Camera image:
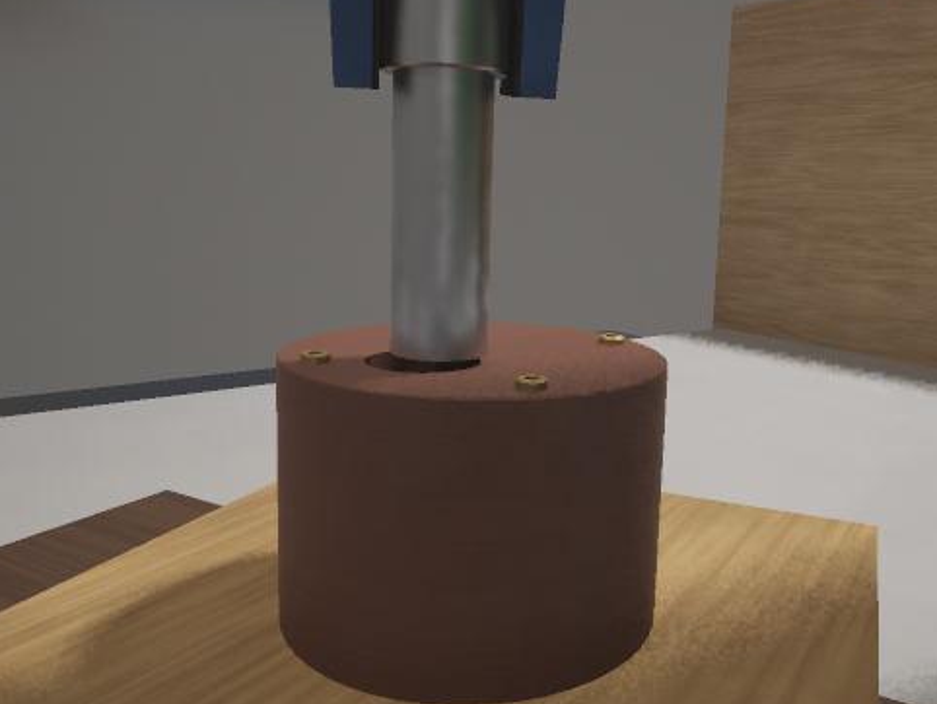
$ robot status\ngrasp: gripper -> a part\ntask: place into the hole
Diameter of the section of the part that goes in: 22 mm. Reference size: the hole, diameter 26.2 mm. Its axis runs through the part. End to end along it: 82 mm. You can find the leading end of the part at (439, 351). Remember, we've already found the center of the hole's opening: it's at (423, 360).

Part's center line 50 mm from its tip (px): (443, 126)
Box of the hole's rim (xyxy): [364, 349, 480, 372]
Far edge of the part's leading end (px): (439, 342)
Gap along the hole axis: 2.2 mm
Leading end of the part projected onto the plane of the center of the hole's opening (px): (439, 361)
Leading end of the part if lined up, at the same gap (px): (423, 350)
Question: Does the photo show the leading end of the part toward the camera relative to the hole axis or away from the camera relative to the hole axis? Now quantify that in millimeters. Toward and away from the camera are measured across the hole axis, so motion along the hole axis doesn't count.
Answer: Toward, 0.7 mm
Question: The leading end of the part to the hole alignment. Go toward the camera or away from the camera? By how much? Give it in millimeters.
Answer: Away, 0.7 mm
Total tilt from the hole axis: 0 degrees
